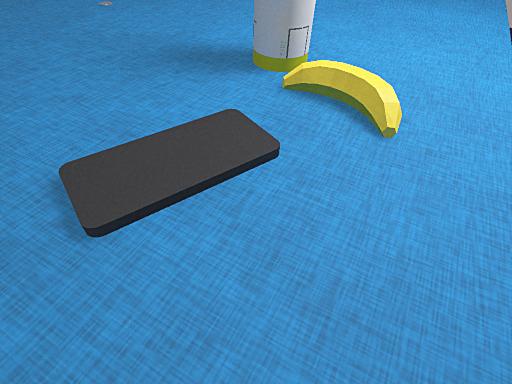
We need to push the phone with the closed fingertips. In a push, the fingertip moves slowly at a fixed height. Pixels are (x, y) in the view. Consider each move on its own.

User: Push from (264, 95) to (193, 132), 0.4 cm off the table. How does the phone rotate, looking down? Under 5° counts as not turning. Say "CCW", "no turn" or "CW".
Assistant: CCW

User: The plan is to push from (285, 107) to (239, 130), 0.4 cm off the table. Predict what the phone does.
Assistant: It slides along with almost no turn.

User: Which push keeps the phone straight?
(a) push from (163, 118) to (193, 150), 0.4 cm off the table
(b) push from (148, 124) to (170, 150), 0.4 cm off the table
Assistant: (b)

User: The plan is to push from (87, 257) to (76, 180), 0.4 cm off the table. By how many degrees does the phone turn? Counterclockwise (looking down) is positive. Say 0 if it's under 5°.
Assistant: -25

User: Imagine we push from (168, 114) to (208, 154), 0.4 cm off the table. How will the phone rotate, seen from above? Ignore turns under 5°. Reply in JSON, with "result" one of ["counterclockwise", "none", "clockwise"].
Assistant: {"result": "clockwise"}

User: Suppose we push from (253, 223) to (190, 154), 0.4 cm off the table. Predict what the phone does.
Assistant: It slides, and turns counterclockwise by about 20° (seen from above).

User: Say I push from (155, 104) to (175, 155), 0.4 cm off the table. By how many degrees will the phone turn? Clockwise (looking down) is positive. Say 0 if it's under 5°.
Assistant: 0

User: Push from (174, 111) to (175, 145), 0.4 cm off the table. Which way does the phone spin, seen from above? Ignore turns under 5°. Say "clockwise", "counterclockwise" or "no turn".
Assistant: no turn
